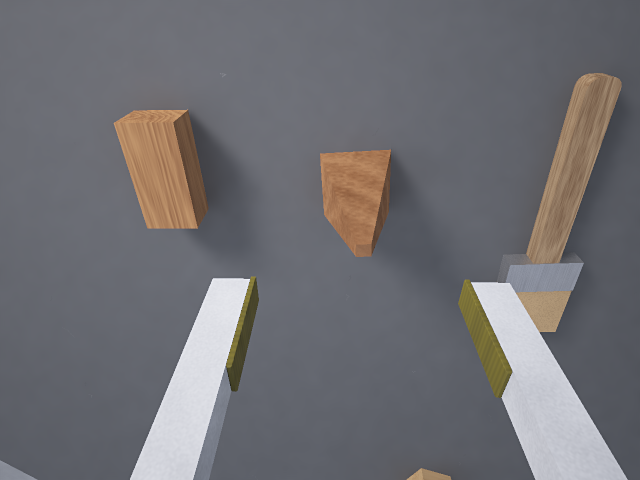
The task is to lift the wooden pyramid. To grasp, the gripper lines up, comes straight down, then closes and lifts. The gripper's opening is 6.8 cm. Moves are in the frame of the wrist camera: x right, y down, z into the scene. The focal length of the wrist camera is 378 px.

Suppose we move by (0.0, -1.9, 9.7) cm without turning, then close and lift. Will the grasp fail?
No

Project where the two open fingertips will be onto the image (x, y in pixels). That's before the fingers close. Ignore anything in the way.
(284, 234) and (399, 236)

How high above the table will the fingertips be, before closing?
4.3 cm

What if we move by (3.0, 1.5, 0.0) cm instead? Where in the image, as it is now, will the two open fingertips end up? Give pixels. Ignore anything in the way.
(345, 332) and (549, 336)

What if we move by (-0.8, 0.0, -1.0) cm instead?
(227, 291) and (446, 295)
